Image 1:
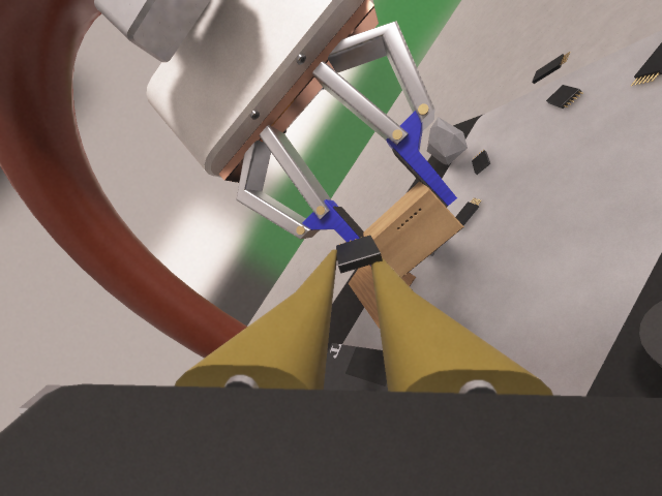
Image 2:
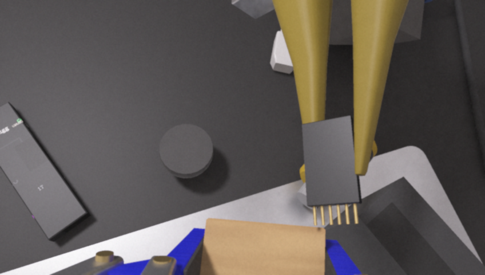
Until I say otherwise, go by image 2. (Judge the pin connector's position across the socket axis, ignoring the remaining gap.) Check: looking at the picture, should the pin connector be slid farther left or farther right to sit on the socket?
Farther left
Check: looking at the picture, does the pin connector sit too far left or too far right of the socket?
Too far right
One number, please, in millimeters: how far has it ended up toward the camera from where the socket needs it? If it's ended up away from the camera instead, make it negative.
+8.8 mm
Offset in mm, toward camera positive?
8.8 mm
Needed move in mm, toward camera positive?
-8.8 mm
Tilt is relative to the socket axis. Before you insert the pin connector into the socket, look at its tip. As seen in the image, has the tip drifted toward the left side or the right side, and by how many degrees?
The right side, 6 degrees
